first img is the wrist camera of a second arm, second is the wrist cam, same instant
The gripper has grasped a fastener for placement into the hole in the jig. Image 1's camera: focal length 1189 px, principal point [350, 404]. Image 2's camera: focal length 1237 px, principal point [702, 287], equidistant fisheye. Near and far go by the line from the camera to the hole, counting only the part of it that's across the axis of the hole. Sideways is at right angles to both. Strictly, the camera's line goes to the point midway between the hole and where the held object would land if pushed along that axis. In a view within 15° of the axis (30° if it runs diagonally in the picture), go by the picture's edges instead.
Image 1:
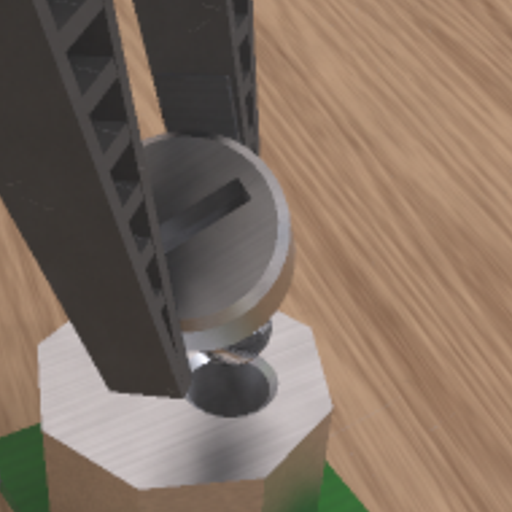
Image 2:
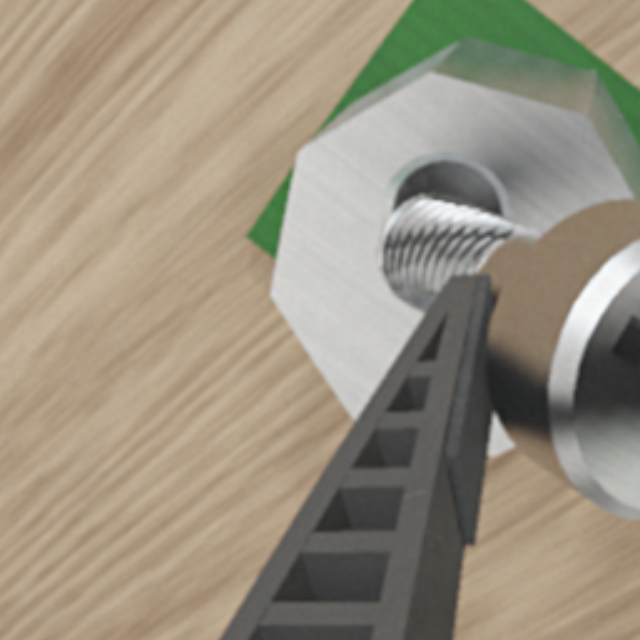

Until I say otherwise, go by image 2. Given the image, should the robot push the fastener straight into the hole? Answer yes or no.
No. Tilt the fastener's tail end 28° left and 22° away from the camera, pivoting on its tip. Then push it straight in.
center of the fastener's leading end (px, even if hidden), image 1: [232, 327]
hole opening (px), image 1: [228, 381]
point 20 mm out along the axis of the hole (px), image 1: [232, 323]
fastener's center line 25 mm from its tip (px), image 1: [219, 300]
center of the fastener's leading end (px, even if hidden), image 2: [427, 249]
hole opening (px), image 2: [445, 218]
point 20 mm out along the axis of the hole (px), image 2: [427, 252]
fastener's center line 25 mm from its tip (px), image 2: [495, 283]
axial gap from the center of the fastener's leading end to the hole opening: 18 mm
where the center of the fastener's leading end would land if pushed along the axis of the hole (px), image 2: [444, 218]
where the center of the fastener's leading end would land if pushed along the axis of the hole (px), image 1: [229, 381]
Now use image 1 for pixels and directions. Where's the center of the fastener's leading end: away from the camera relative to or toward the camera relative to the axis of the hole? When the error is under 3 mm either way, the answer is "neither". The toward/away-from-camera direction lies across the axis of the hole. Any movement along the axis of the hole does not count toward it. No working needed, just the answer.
neither
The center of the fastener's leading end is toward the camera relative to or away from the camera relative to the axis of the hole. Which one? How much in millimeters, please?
0 mm
